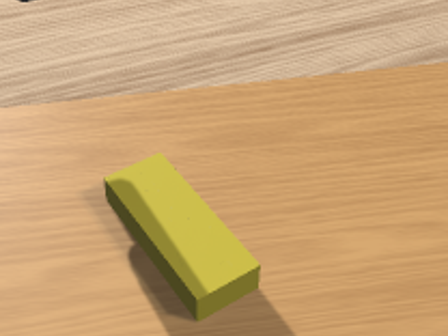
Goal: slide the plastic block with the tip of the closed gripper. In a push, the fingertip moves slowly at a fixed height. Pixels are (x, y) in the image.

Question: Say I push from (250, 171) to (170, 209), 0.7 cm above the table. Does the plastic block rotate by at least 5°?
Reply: Yes

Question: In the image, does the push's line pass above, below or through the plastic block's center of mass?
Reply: Above it
